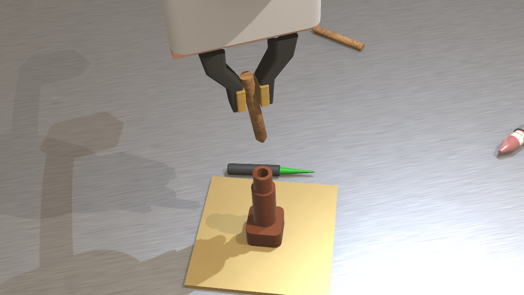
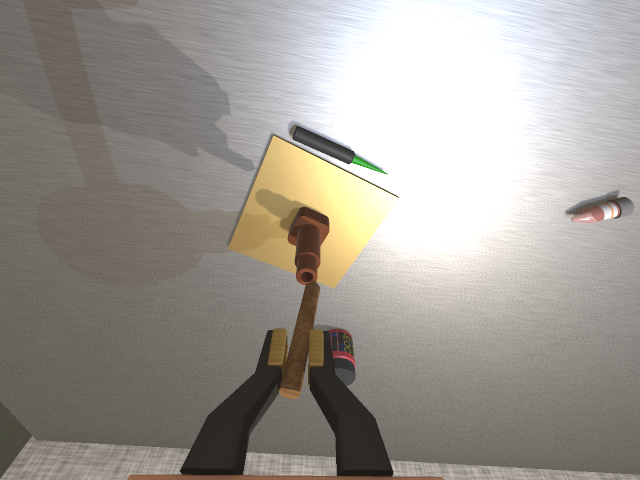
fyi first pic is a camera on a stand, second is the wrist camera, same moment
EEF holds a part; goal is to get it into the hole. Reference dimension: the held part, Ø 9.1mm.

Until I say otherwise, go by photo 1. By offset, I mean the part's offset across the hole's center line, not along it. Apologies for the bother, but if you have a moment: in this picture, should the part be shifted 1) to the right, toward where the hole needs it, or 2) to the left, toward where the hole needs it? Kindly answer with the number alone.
2
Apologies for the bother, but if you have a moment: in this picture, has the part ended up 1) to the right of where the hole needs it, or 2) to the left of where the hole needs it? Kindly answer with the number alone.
1
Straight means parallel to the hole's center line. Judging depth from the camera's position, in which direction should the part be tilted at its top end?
Away from the camera's position
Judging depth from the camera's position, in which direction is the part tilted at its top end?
Toward the camera's position
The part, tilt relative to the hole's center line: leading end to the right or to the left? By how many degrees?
Right, 7.3°
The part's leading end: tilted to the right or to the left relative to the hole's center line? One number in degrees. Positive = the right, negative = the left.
+7.3
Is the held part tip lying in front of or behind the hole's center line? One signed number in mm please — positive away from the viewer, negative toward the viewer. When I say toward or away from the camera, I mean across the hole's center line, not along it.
+14
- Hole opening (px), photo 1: (262, 172)
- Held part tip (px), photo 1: (262, 141)
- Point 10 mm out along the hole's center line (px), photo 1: (261, 163)
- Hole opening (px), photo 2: (306, 277)
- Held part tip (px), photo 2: (314, 281)
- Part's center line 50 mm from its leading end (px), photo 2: (297, 355)
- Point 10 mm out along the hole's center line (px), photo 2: (306, 287)
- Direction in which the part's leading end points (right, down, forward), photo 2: [0.13, -0.56, 0.82]
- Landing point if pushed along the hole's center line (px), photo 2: (314, 261)
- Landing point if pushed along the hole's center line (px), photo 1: (263, 159)
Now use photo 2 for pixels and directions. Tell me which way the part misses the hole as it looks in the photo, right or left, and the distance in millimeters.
Right, 5 millimeters
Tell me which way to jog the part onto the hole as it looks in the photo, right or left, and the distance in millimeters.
Left, 5 millimeters
